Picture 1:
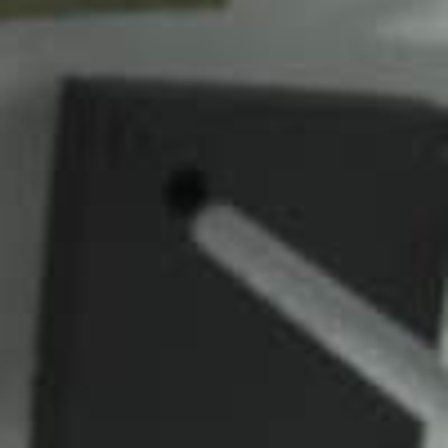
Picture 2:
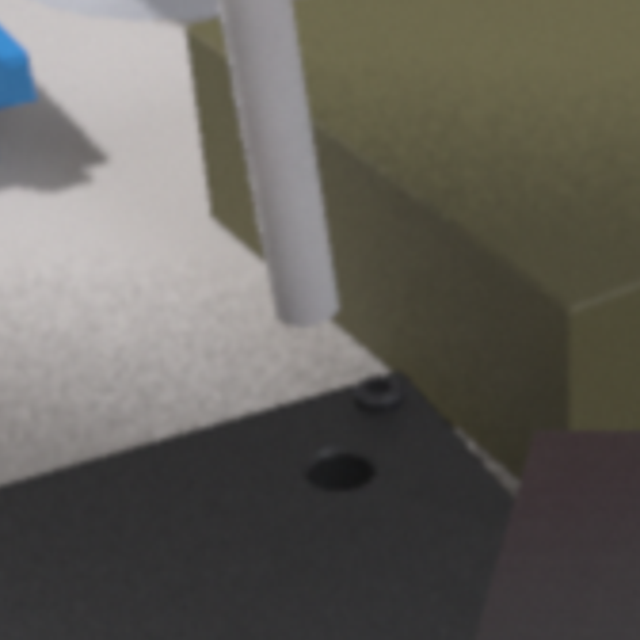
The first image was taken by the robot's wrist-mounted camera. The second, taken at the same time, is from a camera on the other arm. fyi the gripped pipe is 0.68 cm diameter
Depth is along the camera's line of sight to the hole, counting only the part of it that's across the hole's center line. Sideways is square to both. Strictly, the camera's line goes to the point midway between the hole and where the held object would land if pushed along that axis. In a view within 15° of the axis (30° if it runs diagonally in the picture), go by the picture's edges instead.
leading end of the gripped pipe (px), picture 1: x=215, y=227
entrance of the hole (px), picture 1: x=187, y=193
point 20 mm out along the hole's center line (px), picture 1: x=240, y=223
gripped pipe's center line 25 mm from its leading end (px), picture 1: x=291, y=283
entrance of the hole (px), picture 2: x=341, y=468
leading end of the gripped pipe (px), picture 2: x=306, y=309
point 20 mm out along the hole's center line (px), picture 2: x=326, y=314
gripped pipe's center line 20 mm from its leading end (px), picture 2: x=277, y=139
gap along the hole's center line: 19.0 mm
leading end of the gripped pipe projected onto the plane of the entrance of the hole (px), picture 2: x=321, y=454
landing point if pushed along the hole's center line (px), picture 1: x=167, y=198
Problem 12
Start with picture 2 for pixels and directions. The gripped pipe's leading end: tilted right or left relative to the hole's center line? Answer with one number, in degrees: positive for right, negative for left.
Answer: 3
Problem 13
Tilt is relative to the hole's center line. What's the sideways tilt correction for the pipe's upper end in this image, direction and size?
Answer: Right, 3°
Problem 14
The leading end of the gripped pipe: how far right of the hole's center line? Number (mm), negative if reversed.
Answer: -2.0
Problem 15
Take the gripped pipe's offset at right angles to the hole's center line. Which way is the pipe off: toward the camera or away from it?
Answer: Away from the camera, 3.0 mm.
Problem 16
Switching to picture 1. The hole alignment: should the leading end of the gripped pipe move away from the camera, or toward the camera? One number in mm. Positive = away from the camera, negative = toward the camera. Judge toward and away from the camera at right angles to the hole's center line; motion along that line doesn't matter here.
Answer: 2.7
